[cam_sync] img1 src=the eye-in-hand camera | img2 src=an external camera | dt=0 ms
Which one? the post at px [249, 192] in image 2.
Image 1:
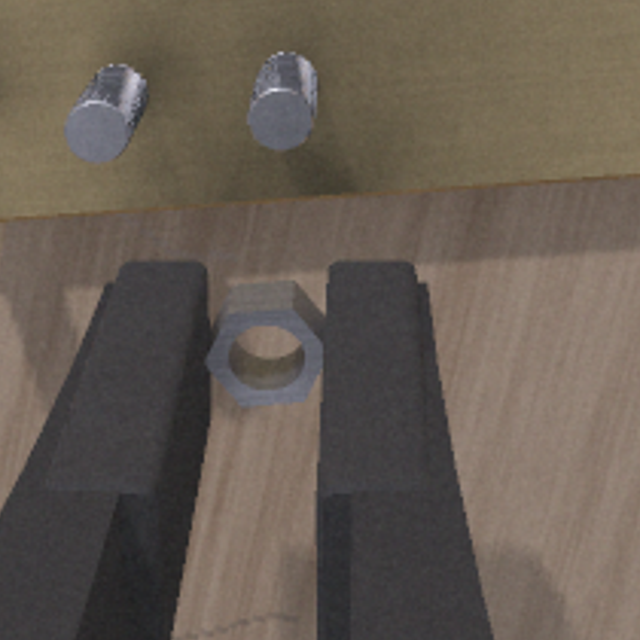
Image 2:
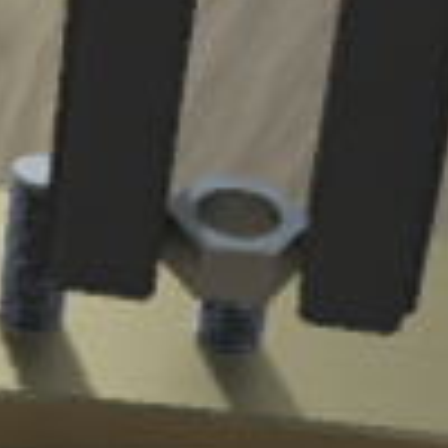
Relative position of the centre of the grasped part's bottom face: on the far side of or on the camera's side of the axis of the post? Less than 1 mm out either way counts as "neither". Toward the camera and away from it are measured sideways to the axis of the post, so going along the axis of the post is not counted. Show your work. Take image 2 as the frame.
Image 2: leading end at (229, 267), post at (249, 192)
Image 1: leading end at (269, 326), post at (280, 120)
Let g be the gap along the axis, d the offset away from image 2's camera, and s the offset to the right in image 2
s ≈ -0.7 mm
In image 2 it looks -5.9 mm out along the axis: 0.91 g + 0.42 d = -5.9
In image 1 it looks 18.4 mm out along the axis: 0.28 g - 0.95 d - 0.15 s = 18.4
Solving: g = 2.1 mm, d = -18.6 mm
Answer: camera's side

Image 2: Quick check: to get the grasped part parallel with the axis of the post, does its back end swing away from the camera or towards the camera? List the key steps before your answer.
Leading end at (229, 267)
10 mm back along its center line: (246, 159)
If it were straight, that would be at (247, 149)
The difference has a component of 8.6 px towards the camera
At about 5.45 px/mm, that's 8.6 / 5.45 = 1.6 mm
Its back end leans asin(1.6 / 10) = 9° that way, so its leading end points away from the camera
Answer: away

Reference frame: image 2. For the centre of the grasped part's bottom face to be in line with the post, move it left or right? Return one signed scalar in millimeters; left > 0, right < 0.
-0.7
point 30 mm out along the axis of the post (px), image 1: (260, 236)
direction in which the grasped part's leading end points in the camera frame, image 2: [-0.18, 0.82, 0.55]
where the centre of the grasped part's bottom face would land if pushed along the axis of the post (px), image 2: (225, 292)
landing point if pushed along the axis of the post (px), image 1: (270, 317)
